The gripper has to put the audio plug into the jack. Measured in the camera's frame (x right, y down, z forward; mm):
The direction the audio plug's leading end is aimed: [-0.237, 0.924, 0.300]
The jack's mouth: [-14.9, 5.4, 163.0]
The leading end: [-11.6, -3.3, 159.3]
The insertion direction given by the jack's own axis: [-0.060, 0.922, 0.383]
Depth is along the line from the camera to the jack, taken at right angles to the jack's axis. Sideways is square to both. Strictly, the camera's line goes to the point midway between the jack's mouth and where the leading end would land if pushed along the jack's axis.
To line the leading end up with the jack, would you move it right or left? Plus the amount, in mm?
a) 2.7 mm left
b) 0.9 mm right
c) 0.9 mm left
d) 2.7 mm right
a
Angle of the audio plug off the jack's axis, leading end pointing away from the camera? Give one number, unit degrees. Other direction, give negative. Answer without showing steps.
-3.8
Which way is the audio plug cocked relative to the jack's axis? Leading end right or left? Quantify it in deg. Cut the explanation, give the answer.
Left, 10.5°
